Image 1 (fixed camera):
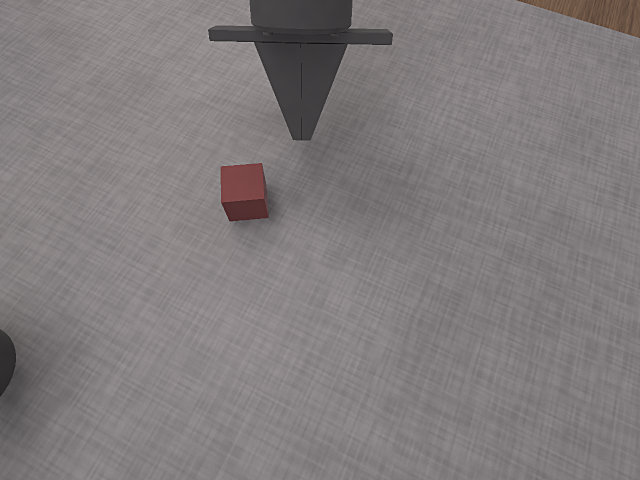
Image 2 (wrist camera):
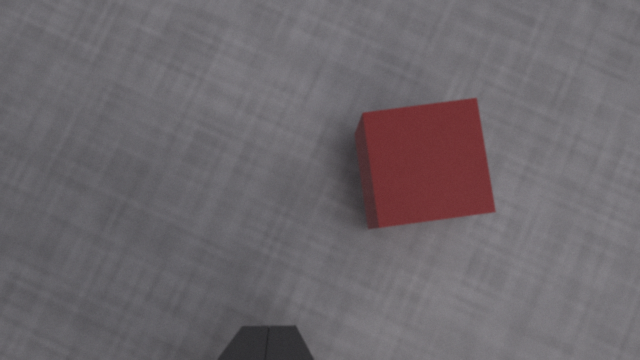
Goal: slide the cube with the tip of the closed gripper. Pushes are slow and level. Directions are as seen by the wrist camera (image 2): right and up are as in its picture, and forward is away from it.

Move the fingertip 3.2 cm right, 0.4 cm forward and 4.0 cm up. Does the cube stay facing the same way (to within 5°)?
Yes.
